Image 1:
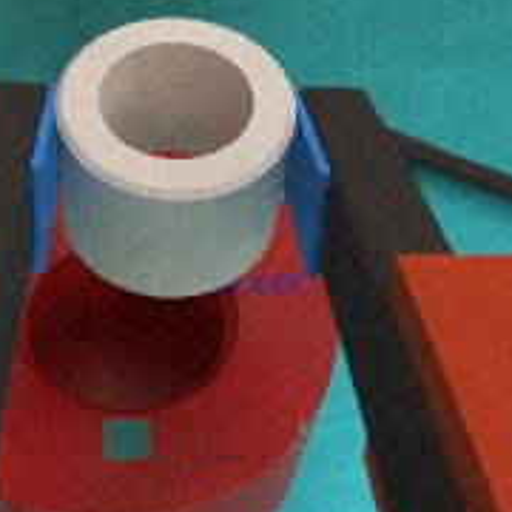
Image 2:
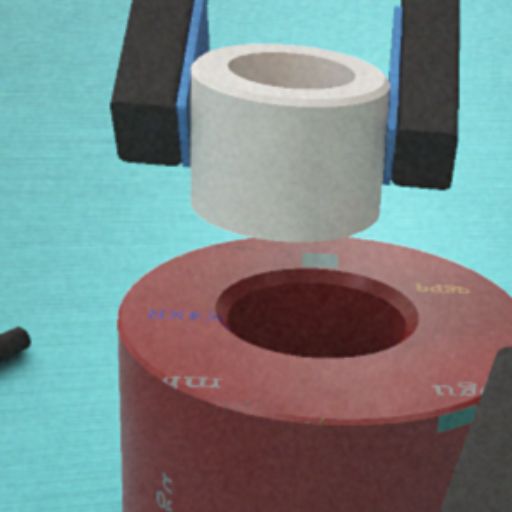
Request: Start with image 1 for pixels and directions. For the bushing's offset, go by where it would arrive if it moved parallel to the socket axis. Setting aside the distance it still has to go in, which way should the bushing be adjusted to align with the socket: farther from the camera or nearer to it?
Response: Nearer
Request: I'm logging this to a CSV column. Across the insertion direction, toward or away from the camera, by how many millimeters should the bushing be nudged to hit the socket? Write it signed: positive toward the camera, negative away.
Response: 5.1
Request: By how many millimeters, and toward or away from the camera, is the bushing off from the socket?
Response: 5.1 mm away from the camera.
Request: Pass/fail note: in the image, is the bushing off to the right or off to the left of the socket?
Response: Off to the right
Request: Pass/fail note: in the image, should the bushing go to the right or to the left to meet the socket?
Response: To the left
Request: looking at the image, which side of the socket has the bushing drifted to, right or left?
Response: right
